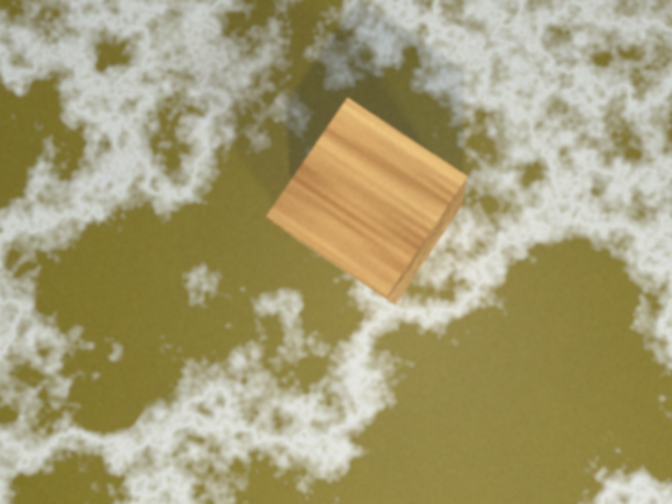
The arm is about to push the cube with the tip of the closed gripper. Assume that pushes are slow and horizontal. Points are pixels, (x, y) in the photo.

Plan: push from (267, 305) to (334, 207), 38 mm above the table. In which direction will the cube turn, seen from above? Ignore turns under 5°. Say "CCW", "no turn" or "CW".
CW
